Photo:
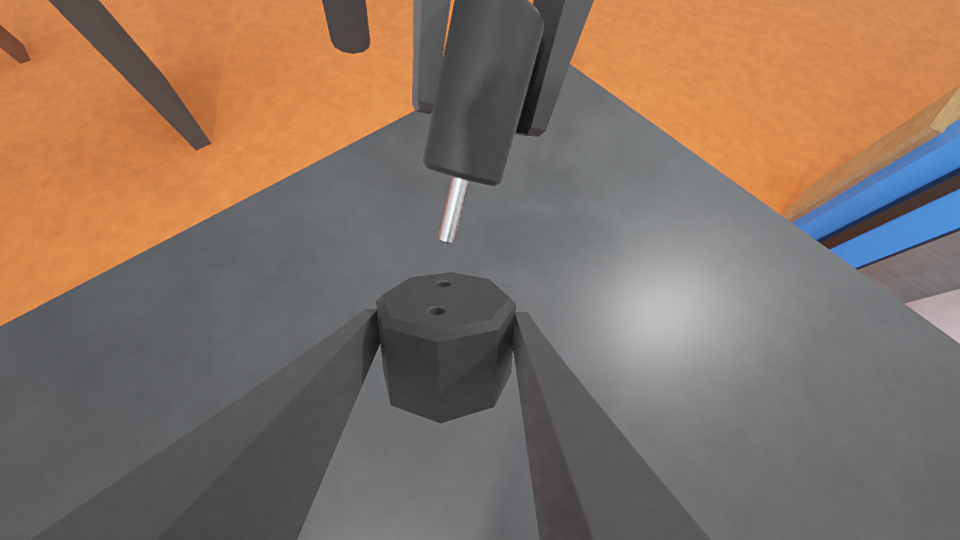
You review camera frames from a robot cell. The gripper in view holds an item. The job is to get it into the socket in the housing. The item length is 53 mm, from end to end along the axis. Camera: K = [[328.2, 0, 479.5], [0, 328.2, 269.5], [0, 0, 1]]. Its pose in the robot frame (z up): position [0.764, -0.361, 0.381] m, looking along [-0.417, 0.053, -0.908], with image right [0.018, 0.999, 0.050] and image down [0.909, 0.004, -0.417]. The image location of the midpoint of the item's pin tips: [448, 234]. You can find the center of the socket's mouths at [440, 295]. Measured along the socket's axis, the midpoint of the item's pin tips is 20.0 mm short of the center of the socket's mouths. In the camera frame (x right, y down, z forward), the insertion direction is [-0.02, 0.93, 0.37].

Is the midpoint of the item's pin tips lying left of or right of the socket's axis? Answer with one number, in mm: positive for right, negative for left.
2.8

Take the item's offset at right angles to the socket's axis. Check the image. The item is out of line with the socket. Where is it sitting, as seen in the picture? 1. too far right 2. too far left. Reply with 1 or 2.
1

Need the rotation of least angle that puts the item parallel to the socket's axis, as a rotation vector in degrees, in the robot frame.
[10, 3, 9]

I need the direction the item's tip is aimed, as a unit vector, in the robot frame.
[0.71, -0.23, -0.66]

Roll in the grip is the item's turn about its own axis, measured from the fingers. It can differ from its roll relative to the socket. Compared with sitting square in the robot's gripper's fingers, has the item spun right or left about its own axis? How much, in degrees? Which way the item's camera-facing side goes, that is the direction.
left, 16°

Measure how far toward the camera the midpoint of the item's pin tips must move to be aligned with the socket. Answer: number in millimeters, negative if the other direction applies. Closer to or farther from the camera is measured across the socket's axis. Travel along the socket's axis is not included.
-0.4

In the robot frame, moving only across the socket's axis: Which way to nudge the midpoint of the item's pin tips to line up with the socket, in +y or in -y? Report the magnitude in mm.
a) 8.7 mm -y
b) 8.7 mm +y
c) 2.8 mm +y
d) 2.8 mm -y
d

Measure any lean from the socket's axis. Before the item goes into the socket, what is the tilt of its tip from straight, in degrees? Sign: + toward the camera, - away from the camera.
+3°

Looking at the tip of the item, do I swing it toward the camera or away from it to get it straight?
Away

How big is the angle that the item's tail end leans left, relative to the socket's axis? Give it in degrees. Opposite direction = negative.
-14

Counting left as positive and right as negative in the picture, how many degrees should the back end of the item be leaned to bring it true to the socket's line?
14°
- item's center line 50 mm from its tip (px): [494, 41]
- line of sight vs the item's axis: 78°
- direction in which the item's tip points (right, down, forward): [-0.25, 0.92, 0.29]
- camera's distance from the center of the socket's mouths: 10.4 cm
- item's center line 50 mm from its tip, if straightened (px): [446, 28]
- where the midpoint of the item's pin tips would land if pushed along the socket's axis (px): [449, 296]
